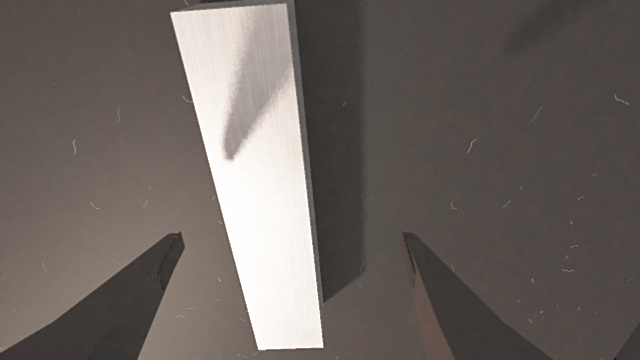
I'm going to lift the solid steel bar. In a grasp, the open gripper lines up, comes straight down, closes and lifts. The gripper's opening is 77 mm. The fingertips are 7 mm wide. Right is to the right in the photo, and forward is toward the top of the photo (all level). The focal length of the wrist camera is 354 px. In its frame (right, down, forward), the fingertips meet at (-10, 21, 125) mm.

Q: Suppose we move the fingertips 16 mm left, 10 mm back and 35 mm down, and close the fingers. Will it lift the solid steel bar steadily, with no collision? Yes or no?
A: Yes

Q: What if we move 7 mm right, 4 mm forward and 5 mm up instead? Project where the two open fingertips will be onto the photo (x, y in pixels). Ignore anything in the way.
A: (195, 239) and (424, 239)

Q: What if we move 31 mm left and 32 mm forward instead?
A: (63, 160) and (311, 159)

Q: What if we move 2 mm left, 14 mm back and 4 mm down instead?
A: (189, 261) and (389, 260)

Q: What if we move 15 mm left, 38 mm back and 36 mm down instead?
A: (193, 250) and (348, 250)
